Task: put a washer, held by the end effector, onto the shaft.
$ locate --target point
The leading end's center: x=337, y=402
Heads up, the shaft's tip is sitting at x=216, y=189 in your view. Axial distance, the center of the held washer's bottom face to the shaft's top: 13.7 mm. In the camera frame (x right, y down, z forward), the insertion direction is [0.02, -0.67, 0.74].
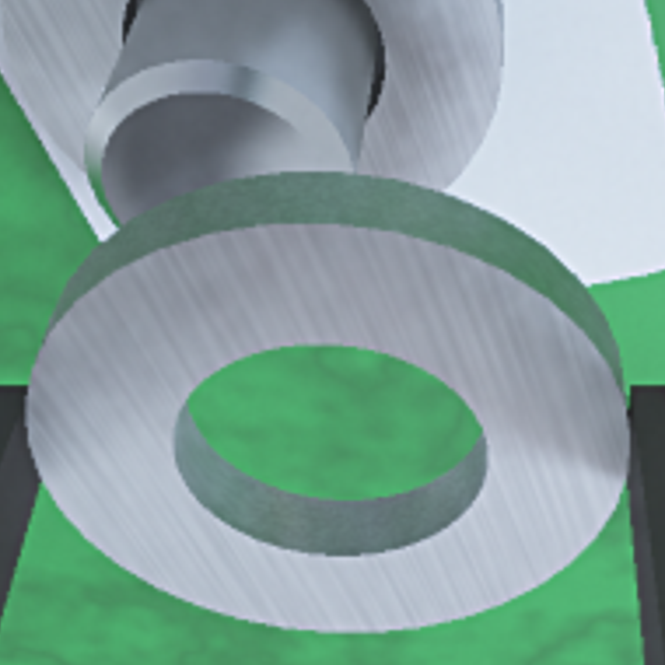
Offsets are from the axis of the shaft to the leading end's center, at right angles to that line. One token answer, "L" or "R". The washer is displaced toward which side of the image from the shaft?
R
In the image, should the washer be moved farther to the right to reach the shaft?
No
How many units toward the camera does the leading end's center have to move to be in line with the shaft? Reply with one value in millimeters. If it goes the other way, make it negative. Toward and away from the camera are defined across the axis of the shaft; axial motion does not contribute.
11
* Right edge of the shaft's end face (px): x=329, y=214
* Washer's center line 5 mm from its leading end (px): x=333, y=442
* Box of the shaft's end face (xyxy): [101, 92, 330, 275]
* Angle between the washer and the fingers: 0 deg
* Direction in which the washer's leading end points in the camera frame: [0.00, -0.67, 0.74]
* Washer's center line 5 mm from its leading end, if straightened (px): x=332, y=442
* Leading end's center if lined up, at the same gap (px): x=189, y=285
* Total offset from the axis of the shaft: 18 mm
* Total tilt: 1 deg
